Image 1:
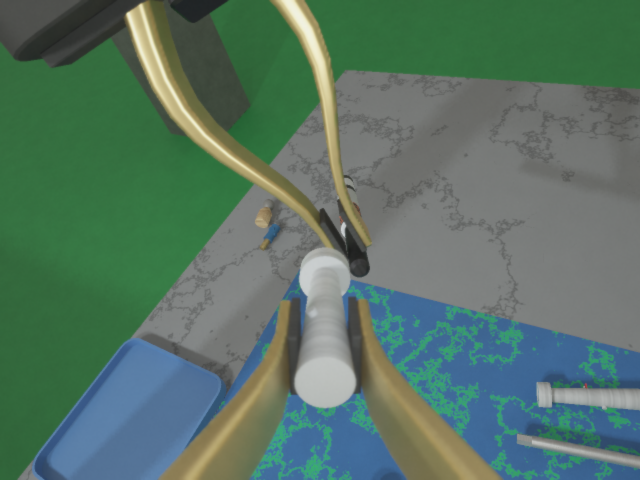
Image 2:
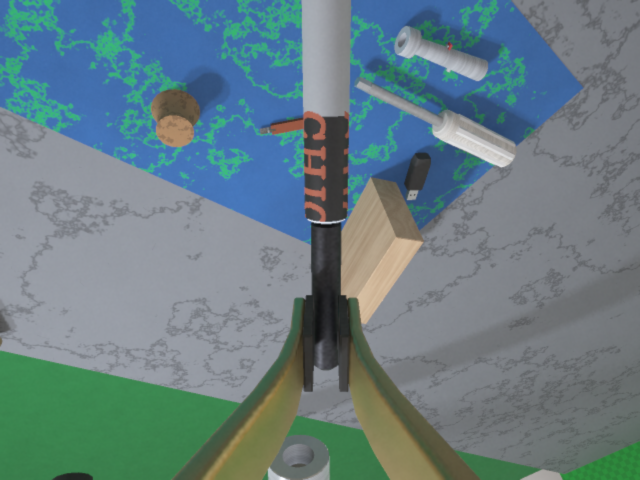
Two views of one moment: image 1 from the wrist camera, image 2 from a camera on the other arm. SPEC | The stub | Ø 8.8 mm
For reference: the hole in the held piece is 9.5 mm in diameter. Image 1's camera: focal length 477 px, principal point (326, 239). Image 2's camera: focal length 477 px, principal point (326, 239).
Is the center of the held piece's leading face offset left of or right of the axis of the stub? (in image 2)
left

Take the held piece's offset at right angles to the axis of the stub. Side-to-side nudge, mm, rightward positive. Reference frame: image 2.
8.8 mm

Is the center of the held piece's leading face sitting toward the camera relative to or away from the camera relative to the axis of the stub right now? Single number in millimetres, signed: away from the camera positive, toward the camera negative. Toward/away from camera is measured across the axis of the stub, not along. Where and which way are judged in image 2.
-15.9

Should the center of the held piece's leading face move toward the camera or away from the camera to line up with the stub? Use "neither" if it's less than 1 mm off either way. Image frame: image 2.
away
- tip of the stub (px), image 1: (360, 270)
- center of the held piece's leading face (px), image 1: (324, 269)
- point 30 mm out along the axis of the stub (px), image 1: (366, 305)
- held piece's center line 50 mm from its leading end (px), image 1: (325, 342)
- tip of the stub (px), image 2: (326, 365)
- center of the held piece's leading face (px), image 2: (298, 455)
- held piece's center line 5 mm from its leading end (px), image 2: (298, 468)
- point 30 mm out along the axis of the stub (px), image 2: (326, 441)
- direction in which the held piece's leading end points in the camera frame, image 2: [-0.01, -0.95, -0.30]
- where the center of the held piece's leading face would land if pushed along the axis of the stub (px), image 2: (297, 398)
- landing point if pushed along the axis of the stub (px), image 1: (324, 248)
